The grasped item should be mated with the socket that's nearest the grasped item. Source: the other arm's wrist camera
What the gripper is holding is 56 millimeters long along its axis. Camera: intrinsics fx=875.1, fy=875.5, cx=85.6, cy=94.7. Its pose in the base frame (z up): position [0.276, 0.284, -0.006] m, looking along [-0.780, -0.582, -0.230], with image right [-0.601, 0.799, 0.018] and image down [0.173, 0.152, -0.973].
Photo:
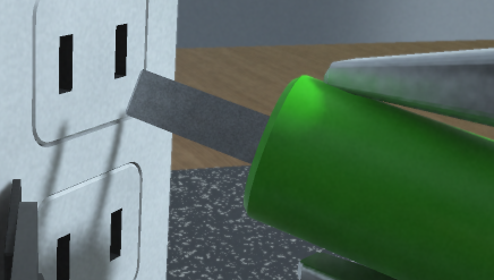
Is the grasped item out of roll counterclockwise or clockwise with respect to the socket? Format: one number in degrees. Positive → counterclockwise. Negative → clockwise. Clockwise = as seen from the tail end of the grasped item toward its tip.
-19
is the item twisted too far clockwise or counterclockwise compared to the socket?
clockwise
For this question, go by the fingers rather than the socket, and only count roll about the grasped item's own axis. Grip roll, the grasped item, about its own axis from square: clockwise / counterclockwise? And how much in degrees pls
clockwise, 16 degrees
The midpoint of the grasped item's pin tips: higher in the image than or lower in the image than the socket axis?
lower
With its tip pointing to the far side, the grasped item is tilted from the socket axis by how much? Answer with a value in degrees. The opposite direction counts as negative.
-13
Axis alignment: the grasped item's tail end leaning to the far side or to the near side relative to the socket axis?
far side
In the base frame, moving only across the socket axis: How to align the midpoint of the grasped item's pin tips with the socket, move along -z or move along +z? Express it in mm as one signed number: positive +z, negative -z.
+5
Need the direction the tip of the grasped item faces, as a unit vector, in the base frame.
[0.17, -0.96, 0.23]
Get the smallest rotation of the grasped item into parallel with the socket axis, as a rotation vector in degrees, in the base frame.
[13, 0, -10]
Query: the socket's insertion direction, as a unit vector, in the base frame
[0.00, -1.00, 0.00]
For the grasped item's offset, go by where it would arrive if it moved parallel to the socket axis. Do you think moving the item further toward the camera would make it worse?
No
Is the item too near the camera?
No
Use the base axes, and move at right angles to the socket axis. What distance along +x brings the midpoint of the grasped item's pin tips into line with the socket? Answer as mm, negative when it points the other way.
+4
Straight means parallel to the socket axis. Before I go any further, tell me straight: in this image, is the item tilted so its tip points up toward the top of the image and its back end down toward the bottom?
Yes
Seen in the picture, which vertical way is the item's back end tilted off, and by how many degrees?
Down, 10°
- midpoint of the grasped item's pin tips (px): (148, 96)
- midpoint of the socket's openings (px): (94, 57)
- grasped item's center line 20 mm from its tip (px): (286, 149)
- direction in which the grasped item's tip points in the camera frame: [-0.86, -0.34, 0.38]
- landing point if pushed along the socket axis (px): (110, 89)
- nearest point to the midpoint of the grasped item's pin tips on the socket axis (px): (133, 63)
